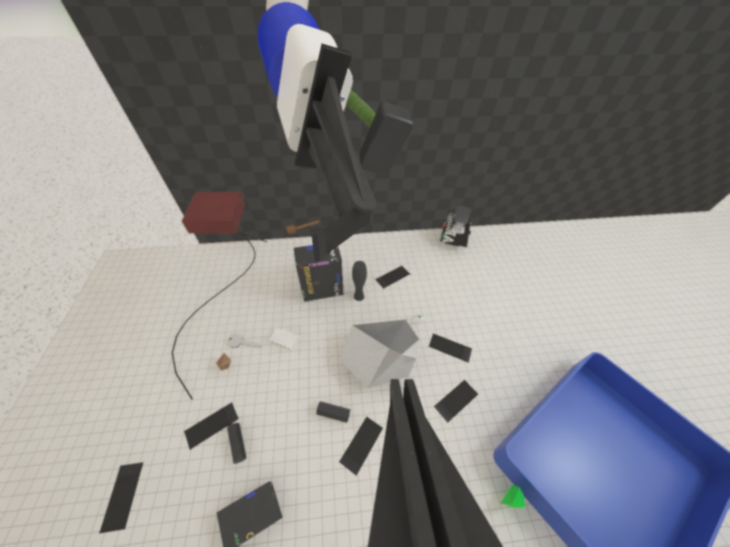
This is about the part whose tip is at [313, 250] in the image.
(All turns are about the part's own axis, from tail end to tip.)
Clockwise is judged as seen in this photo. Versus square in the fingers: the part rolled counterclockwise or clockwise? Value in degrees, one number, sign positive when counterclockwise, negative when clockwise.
18

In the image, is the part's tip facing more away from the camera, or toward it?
Toward
